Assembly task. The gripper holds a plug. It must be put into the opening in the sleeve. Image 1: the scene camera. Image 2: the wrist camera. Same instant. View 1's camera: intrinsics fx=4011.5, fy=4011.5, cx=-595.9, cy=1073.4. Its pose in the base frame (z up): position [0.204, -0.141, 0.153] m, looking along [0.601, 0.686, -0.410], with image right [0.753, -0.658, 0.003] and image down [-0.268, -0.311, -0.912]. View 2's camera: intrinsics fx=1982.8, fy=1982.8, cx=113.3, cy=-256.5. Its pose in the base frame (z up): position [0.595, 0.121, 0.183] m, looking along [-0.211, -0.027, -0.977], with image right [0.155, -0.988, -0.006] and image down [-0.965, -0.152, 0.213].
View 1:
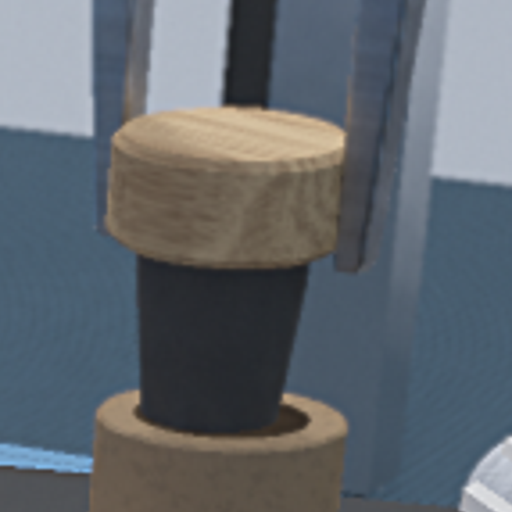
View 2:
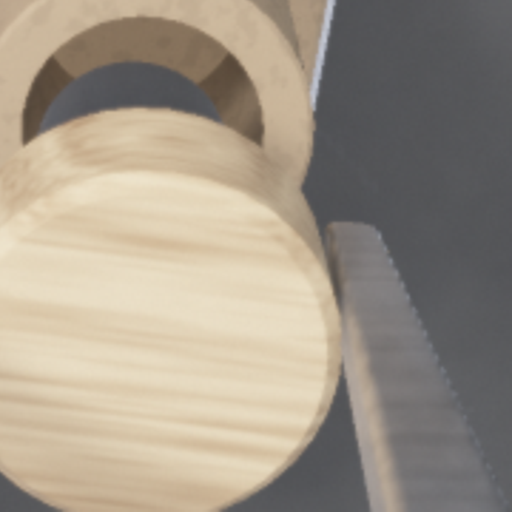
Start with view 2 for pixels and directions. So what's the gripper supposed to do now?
Swing the plug's tail end 2 degrees toward the camera, pivoting on its tip. Move the plug 0.8 mm right and 1.2 mm toward the camera. Then slide it straight in.
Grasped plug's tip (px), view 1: [209, 412]
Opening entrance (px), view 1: [221, 415]
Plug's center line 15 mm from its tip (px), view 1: [222, 270]
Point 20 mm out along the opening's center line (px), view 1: [238, 223]
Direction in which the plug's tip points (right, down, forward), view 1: [0.00, 0.89, 0.45]
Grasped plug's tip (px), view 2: [131, 148]
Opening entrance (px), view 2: [142, 131]
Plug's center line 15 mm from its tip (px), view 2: [137, 247]
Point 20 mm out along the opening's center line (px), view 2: [145, 255]
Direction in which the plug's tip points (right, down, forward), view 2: [-0.02, -0.25, 0.97]
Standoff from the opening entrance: 0.5 mm
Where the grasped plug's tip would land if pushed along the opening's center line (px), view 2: [131, 146]
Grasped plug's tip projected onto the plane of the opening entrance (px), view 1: [209, 416]
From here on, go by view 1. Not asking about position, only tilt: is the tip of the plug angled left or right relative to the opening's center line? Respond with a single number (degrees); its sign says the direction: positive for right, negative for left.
0
